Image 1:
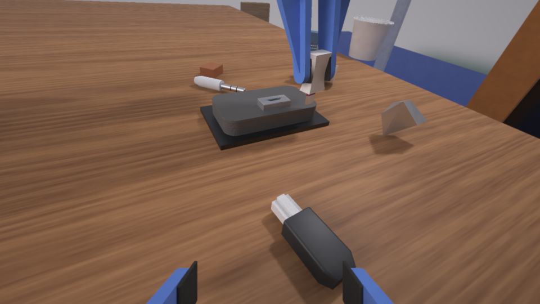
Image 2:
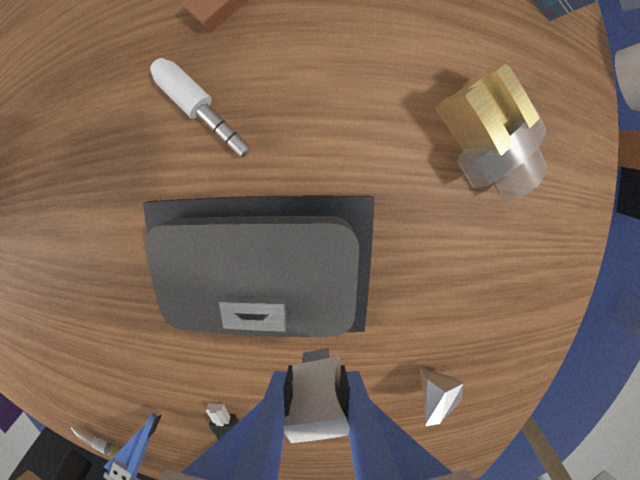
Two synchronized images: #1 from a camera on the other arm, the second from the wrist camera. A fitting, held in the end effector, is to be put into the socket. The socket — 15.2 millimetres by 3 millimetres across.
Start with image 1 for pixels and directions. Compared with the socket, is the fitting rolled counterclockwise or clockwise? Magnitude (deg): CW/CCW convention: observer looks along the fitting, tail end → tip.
counterclockwise, 15°
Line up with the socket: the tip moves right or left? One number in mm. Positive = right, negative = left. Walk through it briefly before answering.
Tip at [309, 103], socket at [274, 99]
Gap along the axis ≈ 0.2 mm
Pushed straight in, it lands at [309, 103]
Its miss has a component of 35.4 px right
Scale that way ≈ 1.13 px/mm
Offset = 35.4 / 1.13 = 31.3 mm
=> -31.3
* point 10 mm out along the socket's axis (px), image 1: [275, 88]
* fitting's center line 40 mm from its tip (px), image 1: [318, 55]
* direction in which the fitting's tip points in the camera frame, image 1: [-0.07, 0.79, 0.61]
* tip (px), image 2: [316, 351]
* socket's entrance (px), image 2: [251, 317]
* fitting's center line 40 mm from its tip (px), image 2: [316, 426]
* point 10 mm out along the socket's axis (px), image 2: [246, 331]
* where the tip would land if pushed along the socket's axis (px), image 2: [316, 351]
